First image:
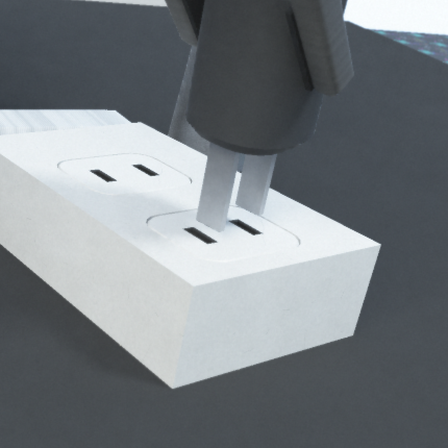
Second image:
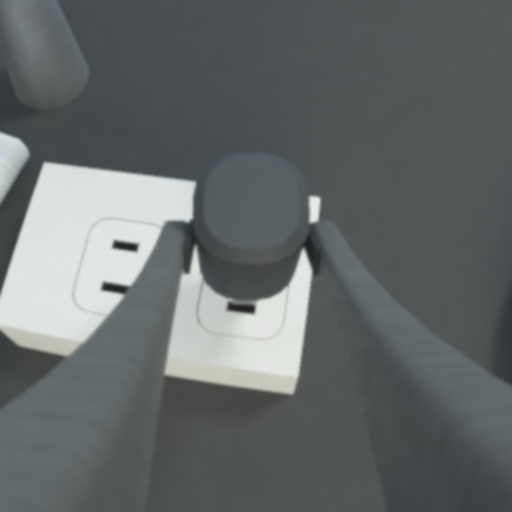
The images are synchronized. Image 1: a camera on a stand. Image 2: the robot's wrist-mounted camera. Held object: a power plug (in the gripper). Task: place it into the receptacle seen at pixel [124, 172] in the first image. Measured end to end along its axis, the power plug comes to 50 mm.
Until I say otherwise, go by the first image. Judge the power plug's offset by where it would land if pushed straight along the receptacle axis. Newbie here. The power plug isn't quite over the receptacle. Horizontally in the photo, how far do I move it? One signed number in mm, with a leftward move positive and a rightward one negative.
+24 mm

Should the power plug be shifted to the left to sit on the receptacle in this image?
Yes

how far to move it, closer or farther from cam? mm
farther, 25 mm

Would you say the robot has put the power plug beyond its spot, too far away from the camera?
No

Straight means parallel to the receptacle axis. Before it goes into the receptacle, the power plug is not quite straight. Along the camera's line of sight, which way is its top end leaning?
Toward the camera

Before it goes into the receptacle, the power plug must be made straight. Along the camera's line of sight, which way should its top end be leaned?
Away from the camera

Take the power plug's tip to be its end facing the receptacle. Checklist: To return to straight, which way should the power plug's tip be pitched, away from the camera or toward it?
The tip should be pitched 5° toward the camera.

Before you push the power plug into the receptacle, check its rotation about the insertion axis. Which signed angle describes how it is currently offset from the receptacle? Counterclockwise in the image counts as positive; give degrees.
+9°
